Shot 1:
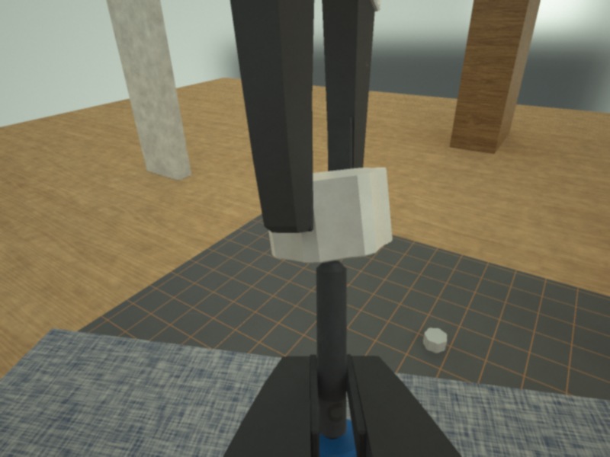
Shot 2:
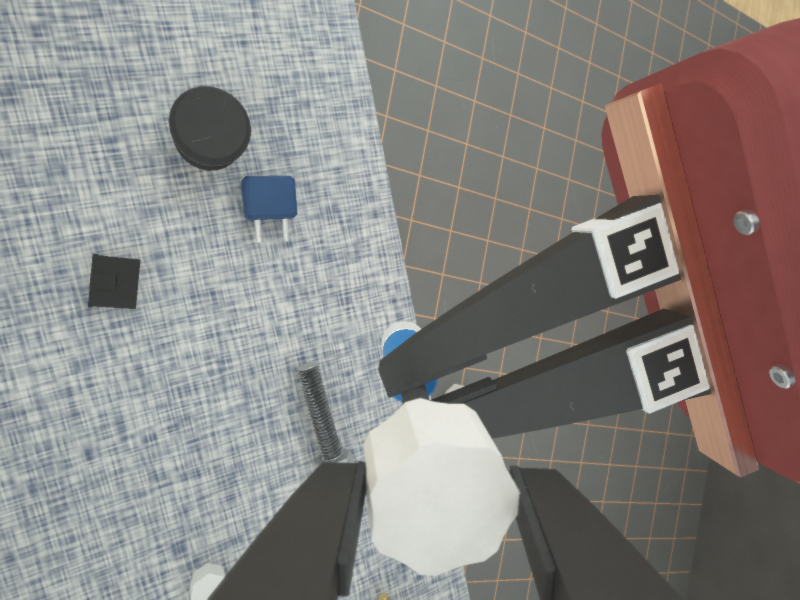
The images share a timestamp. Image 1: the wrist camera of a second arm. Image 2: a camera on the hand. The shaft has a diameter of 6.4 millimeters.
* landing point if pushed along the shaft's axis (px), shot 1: [331, 262]
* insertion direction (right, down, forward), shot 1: [0.02, 0.99, 0.13]
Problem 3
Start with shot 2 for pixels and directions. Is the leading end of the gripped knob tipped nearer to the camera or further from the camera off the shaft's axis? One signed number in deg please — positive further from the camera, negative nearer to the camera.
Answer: -6
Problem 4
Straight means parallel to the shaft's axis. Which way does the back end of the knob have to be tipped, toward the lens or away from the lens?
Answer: Toward the lens
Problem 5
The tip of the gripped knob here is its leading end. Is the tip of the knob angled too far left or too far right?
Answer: Too far left
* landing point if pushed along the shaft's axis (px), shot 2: [425, 448]
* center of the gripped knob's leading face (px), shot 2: [427, 457]
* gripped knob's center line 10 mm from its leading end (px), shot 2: [439, 492]
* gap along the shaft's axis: 3 mm
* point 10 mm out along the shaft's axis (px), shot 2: [431, 477]
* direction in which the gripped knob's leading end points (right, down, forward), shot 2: [-0.13, -0.26, 0.96]
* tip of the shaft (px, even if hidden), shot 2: [425, 448]
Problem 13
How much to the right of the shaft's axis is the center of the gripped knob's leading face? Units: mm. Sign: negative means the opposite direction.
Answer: 0
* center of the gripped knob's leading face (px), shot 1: [331, 245]
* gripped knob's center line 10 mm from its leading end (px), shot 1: [325, 197]
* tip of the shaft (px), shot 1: [331, 262]
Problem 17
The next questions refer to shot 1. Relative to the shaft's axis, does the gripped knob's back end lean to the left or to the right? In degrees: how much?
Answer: 6° left
